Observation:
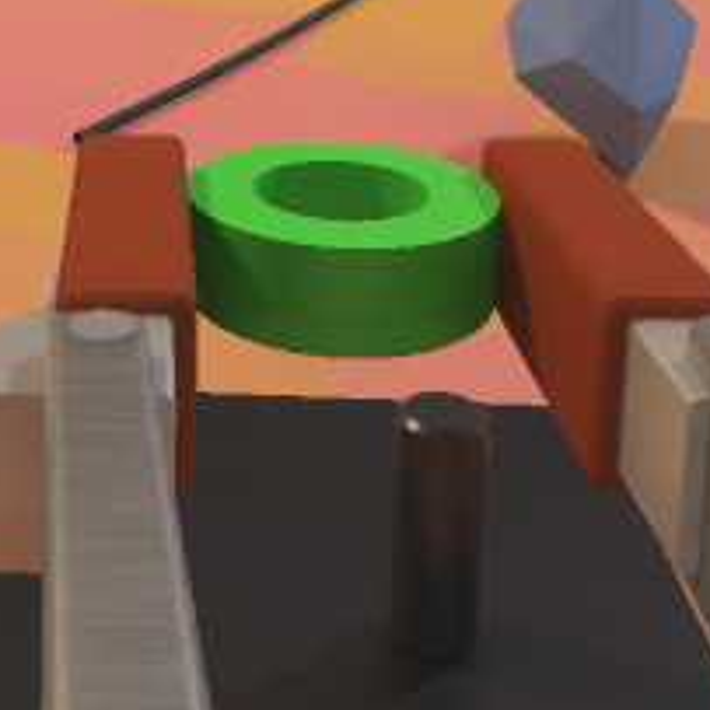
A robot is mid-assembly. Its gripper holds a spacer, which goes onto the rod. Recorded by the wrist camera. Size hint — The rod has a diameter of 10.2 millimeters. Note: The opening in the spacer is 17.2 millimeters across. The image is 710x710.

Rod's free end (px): (443,410)
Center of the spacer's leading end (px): (337,290)
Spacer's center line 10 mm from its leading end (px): (340,193)
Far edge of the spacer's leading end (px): (345,234)
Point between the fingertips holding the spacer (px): (331,209)
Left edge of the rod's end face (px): (403,406)
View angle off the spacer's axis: 67 degrees
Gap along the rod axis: 19.6 mm
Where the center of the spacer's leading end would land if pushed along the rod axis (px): (330,474)
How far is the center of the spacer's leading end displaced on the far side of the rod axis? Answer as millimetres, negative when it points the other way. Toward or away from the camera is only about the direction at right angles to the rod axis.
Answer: -15.8
